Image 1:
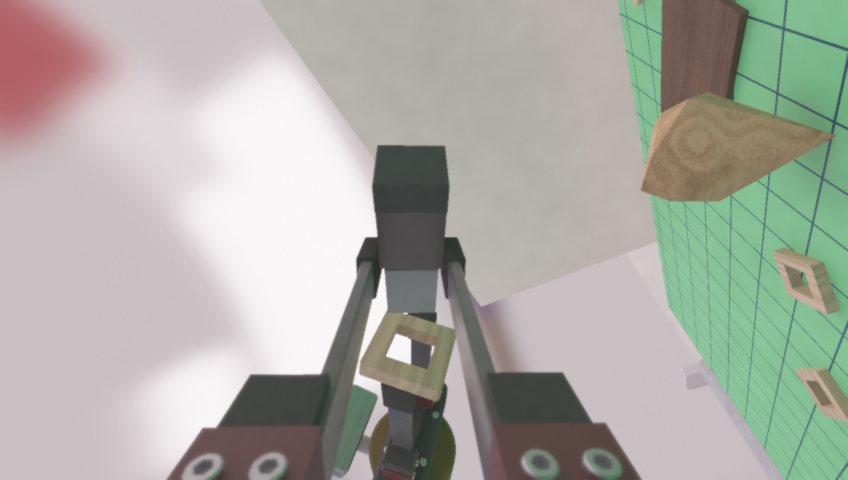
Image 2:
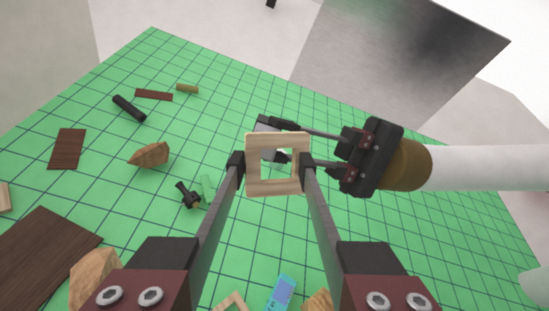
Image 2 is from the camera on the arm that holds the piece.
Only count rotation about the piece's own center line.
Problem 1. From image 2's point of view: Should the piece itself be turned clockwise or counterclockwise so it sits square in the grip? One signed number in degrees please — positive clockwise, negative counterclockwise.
1
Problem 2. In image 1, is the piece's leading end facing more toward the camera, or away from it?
Toward
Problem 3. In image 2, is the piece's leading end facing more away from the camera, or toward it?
Away
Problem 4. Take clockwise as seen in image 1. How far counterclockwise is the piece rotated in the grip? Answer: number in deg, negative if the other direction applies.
-1
